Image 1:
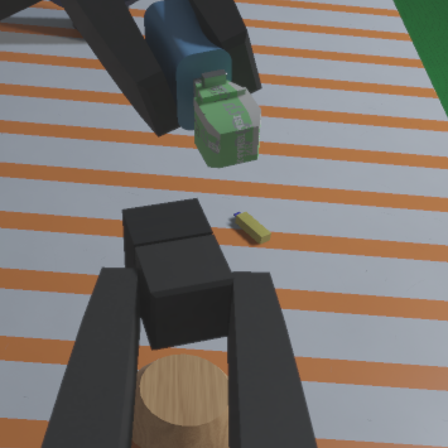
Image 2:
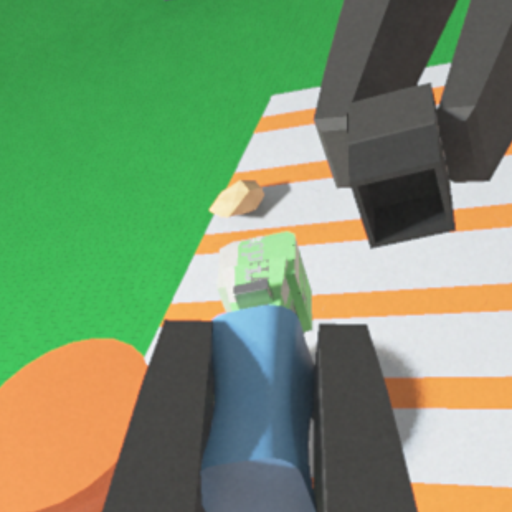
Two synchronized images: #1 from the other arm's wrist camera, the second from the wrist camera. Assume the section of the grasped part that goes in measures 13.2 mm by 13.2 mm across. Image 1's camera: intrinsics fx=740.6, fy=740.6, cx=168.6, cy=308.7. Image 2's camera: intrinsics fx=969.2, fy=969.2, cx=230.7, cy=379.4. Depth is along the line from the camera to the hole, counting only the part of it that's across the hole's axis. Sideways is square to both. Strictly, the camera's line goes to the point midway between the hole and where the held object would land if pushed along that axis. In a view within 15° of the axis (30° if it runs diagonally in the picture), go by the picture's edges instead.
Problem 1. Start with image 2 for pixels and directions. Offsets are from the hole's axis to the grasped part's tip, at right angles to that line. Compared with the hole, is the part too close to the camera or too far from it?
Too close
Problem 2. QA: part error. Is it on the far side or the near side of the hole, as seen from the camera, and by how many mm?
Near side, 2.0 mm
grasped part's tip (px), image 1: x=239, y=147
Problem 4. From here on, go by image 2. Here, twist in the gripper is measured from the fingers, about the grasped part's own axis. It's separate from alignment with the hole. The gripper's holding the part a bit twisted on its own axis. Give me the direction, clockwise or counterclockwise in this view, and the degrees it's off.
Counterclockwise, 16°
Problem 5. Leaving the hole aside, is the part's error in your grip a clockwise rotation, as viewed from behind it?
No
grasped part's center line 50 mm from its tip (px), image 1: x=175, y=46
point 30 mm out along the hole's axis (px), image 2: x=411, y=320
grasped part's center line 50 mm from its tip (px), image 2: x=261, y=480
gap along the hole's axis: 16.3 mm
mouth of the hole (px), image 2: x=403, y=207
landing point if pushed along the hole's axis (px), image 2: x=271, y=200
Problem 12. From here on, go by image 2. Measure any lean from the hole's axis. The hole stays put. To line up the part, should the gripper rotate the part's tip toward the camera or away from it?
Rotate the tip 2° toward the camera.
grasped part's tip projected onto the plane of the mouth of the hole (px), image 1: x=262, y=187
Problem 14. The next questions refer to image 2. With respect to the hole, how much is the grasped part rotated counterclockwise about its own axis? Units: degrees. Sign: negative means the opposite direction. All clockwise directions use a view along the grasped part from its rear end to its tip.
-3
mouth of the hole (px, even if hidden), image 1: x=160, y=233
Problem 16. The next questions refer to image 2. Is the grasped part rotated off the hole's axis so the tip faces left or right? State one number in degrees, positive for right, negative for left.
-2
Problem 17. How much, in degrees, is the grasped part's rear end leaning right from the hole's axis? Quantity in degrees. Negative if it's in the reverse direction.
2
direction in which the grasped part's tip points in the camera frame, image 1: [0.29, 0.71, -0.65]
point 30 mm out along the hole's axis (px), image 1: x=131, y=158
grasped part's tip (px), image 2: x=267, y=257
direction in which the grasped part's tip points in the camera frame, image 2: [0.04, -0.72, 0.69]
